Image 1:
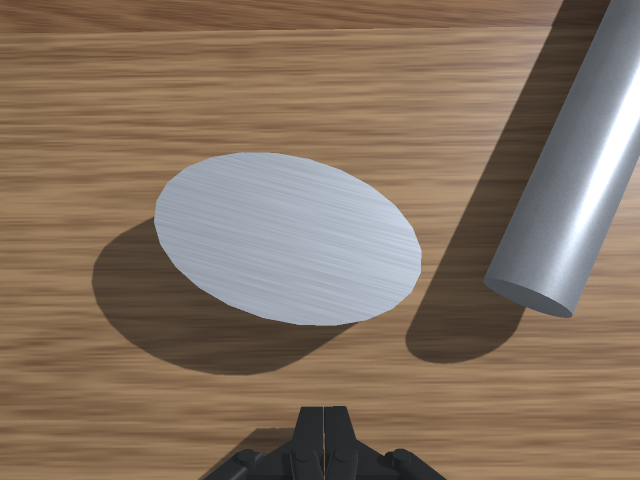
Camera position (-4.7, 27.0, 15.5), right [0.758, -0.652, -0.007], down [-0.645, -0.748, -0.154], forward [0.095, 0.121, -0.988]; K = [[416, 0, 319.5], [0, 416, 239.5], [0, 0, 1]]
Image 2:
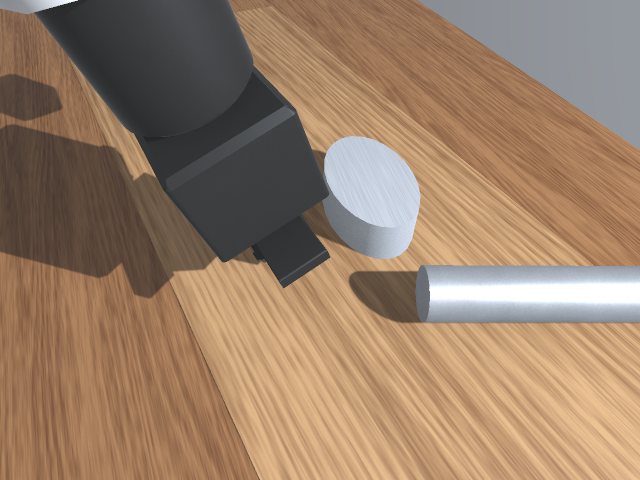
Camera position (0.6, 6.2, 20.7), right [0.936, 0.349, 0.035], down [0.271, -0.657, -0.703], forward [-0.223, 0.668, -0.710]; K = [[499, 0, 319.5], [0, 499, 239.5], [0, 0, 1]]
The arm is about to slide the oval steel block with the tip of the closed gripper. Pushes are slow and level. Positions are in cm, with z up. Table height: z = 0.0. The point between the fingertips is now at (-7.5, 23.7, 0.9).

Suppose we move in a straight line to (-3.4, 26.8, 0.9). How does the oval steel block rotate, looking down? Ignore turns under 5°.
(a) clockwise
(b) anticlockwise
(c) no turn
b

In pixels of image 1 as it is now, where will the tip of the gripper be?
(354, 286)

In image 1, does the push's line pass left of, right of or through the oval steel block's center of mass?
Right of it
